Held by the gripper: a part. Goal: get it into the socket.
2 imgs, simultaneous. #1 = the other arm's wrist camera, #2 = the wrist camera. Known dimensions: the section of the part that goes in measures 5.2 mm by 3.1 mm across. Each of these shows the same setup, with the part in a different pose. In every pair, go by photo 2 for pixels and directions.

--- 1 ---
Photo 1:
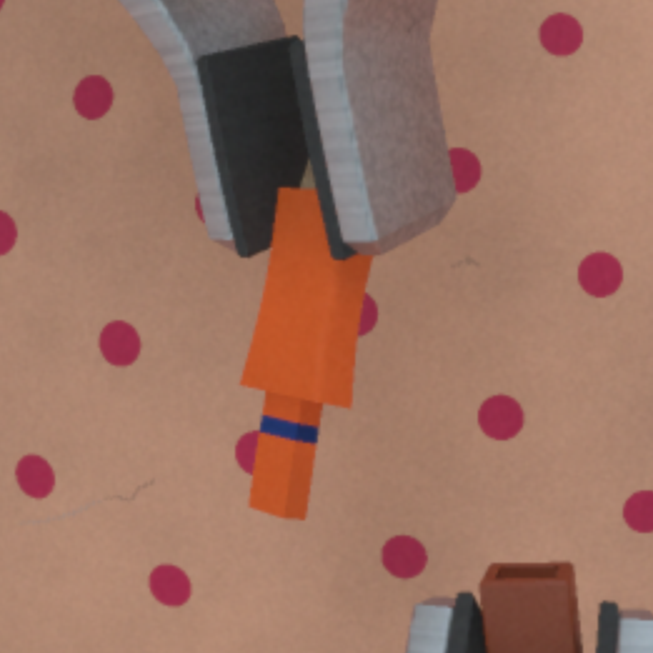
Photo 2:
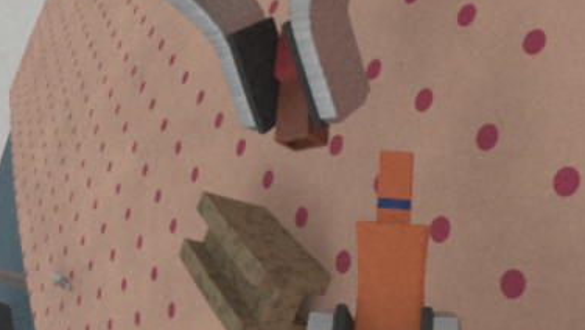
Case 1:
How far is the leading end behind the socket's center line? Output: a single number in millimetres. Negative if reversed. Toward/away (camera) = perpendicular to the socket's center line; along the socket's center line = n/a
-17
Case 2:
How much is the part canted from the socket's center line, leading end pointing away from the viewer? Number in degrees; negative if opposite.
-16
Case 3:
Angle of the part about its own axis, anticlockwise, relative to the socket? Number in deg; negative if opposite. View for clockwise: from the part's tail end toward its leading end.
-25
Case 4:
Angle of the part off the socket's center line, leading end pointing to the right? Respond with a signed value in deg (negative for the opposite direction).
1
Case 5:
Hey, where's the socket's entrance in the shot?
[300, 144]

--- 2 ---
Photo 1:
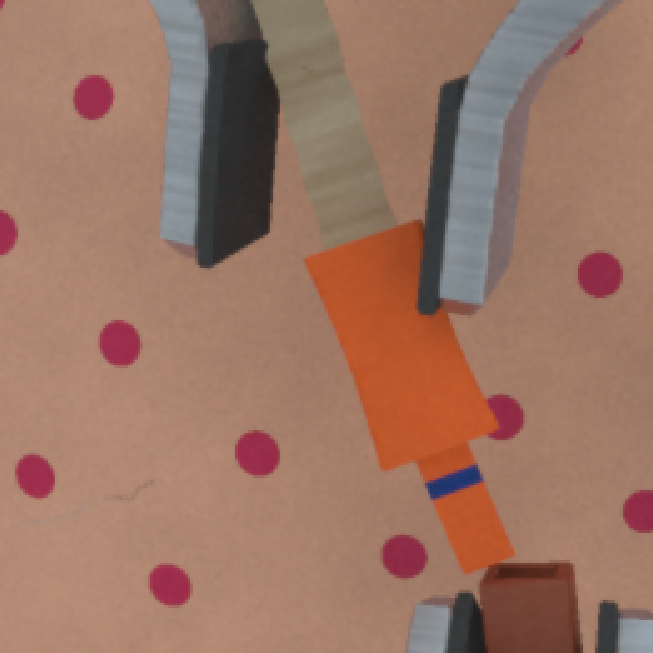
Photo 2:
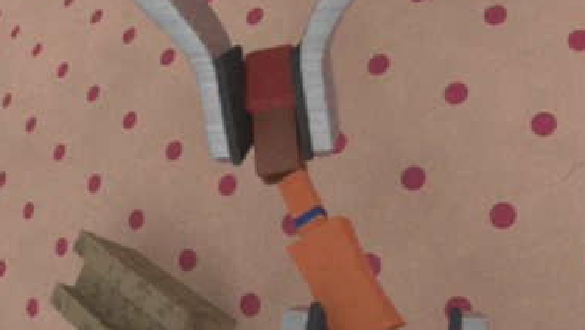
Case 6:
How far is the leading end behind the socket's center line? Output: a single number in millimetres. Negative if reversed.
-4
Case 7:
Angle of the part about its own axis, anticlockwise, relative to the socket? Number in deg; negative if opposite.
15
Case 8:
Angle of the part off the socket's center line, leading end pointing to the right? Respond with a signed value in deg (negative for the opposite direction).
-17
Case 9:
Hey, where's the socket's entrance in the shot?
[282, 176]
